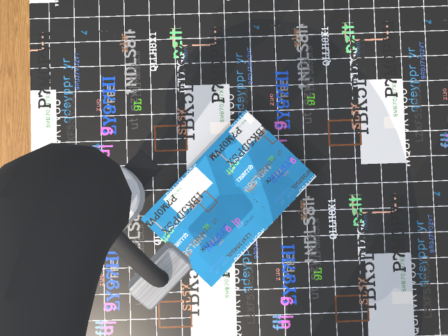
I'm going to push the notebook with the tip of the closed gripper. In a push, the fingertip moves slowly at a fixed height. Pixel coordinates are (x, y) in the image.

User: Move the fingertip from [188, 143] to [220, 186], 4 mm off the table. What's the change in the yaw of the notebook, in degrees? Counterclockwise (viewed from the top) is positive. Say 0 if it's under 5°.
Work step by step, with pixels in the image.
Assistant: In the image, it goes mostly down.
The center of mass is at [228, 197].
The push's line passes through the center of mass.
Pushing down, through the center of mass, slides it with almost no turn.
Answer: 0
